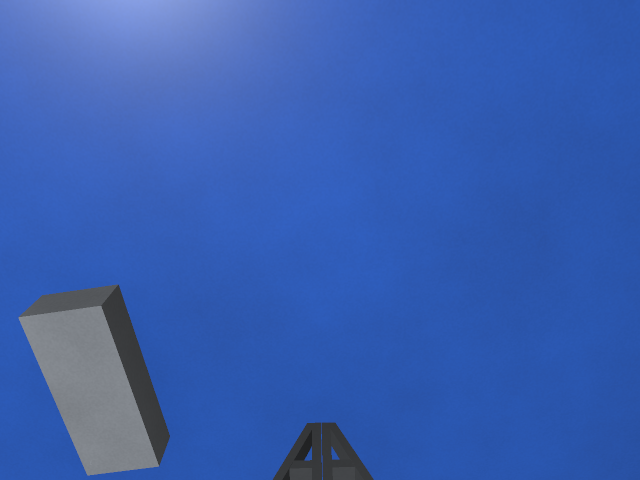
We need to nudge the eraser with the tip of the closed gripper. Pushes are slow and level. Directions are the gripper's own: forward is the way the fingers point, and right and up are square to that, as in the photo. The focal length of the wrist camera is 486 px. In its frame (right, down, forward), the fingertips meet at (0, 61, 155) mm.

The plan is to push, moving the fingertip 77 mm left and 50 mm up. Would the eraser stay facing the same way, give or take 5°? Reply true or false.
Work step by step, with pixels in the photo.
The push goes from (321, 430) to (40, 297).
In the photo, it goes mostly left.
The center of mass is at (102, 383).
The push's line passes above the center of mass.
Pushing left, above the center of mass, turns it counterclockwise.
Answer: false
